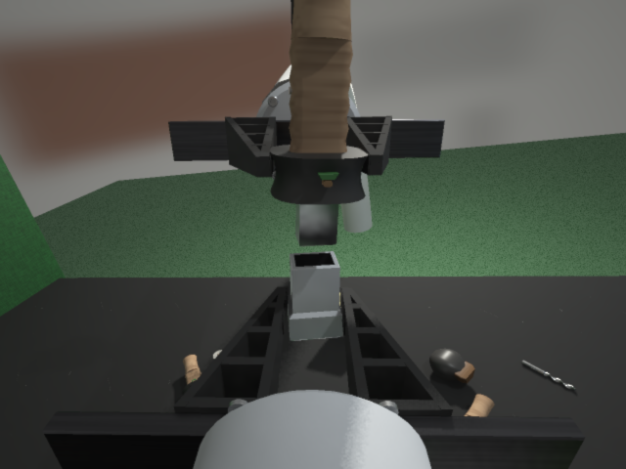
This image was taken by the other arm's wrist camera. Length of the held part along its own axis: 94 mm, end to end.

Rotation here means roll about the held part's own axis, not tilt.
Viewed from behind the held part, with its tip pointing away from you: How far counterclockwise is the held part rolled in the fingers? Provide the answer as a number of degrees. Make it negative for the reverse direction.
7.3
